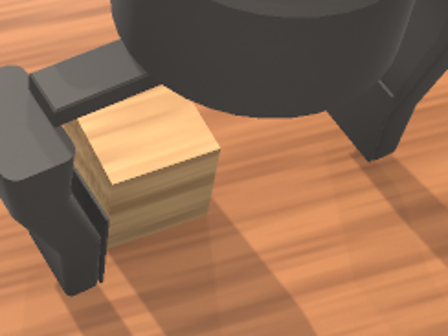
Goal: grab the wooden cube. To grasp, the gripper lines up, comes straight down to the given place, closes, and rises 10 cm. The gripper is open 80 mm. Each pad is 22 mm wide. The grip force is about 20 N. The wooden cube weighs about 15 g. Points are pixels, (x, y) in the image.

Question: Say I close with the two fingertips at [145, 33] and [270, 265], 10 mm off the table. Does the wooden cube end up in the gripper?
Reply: Yes
